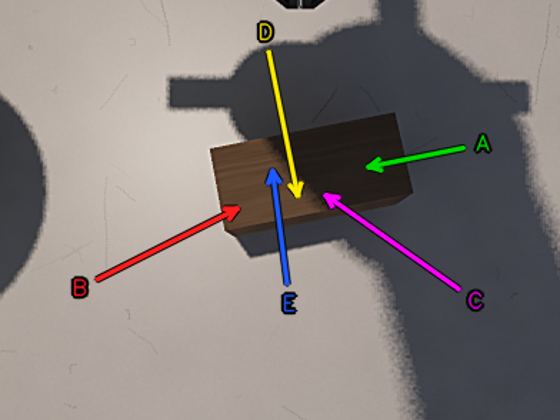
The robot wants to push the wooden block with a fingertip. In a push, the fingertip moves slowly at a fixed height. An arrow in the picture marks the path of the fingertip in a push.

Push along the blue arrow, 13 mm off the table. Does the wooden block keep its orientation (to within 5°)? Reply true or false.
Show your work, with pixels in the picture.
The push goes from [287, 283] to [272, 171].
In the picture, it goes mostly up.
The center of mass is at [309, 178].
The push's line passes left of the center of mass.
Pushing up, left of the center of mass, turns it clockwise.
Answer: false
